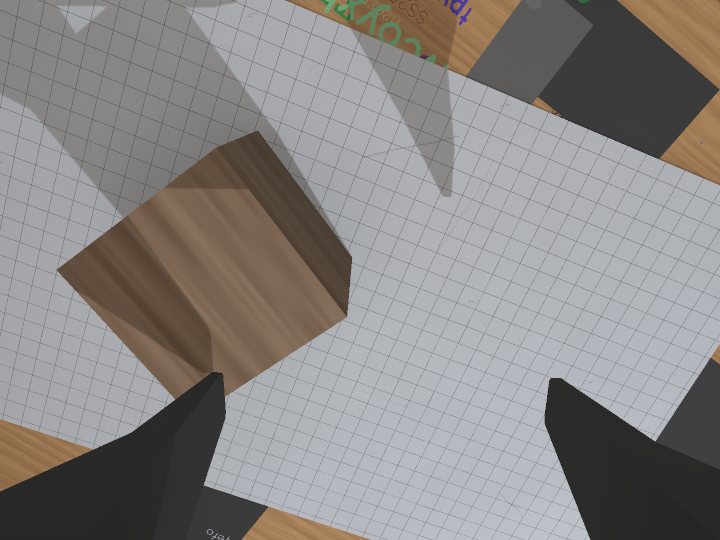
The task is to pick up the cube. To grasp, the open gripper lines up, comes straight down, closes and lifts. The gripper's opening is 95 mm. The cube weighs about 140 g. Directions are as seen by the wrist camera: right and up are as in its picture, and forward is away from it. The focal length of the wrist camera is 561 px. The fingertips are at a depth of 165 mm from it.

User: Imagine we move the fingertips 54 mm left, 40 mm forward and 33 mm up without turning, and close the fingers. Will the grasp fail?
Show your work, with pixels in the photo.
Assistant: Open fingertips: [104, 280] and [363, 284]
Their height above the table: 24 mm
Way in: clear.
The fingers overlap it by 37 mm from their tips.
Width at the pads: 83 mm
Once gripped, the pads press on it about 10° from head-on.
Weight: about 140 g
Center of mass: [227, 262], 11 mm horizontally from the middle of where it's gripped
The pads can hold that.
Answer: No.
